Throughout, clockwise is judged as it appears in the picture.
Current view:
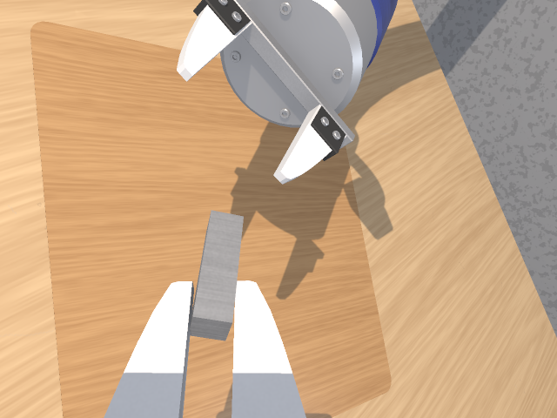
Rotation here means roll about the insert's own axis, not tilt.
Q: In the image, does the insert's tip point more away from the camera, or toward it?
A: Away
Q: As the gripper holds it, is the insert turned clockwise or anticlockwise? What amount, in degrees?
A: Clockwise, 13 deg
